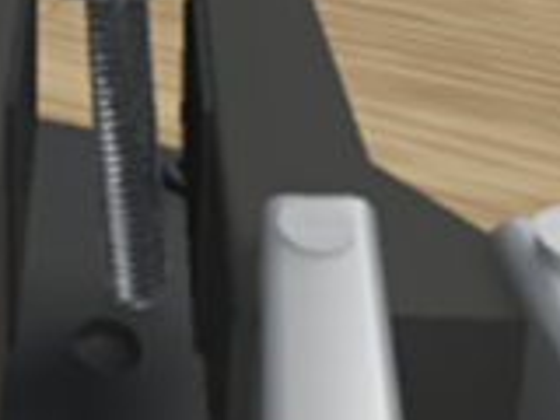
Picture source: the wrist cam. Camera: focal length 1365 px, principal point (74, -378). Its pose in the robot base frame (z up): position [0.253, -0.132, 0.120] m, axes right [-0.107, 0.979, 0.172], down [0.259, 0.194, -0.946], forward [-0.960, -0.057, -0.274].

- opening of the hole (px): (108, 345)
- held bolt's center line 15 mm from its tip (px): (126, 139)
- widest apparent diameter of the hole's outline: 72 px
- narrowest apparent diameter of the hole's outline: 53 px
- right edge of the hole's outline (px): (142, 355)
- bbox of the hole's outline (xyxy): [73, 317, 142, 373]
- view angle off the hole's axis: 47.1 degrees
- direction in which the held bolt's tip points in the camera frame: [0.07, 0.98, 0.17]
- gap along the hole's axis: 4.1 mm
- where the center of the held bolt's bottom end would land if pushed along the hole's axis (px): (128, 324)
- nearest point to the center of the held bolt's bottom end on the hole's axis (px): (116, 308)
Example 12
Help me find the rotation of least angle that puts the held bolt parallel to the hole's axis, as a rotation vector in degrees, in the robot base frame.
[-15, 5, 0]
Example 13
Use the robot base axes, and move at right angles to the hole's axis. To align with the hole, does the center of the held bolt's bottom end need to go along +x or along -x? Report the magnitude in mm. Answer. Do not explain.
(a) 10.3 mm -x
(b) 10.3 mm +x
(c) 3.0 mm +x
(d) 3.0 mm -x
c
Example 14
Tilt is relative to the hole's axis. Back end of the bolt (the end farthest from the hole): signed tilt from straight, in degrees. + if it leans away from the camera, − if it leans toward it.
3.7°
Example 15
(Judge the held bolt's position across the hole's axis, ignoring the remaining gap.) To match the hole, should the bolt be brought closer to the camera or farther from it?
Closer
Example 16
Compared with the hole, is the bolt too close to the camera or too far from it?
Too far
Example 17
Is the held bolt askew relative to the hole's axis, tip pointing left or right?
right
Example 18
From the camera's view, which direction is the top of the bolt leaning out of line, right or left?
Left
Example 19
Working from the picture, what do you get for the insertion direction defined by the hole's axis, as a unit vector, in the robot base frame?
[0.00, 0.00, -1.00]
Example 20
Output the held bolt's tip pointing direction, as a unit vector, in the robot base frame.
[0.09, 0.25, -0.96]
